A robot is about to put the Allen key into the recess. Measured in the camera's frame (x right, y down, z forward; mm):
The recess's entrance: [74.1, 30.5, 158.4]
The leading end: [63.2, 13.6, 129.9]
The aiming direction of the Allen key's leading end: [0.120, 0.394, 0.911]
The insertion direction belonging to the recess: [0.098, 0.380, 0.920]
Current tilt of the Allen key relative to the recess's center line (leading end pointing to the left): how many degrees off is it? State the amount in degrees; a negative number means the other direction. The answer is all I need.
-1
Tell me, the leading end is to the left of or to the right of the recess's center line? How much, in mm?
8 mm left
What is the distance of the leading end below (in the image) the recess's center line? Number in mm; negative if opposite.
-5
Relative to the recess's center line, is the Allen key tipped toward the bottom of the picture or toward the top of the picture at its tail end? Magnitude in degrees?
1° up
